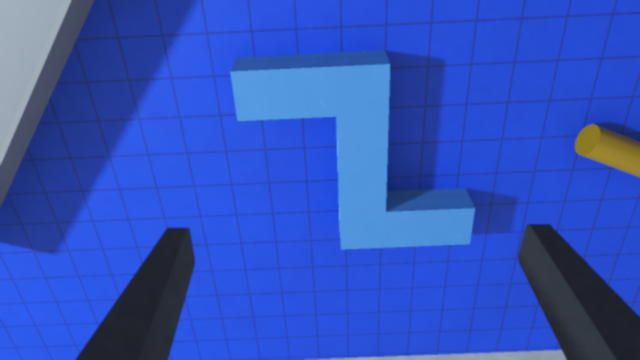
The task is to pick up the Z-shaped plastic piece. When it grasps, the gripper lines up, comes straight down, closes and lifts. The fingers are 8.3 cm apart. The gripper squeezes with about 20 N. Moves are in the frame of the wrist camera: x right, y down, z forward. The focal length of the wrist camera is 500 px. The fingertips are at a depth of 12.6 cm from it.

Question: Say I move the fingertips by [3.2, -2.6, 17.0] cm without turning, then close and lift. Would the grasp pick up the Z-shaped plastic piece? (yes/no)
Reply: yes
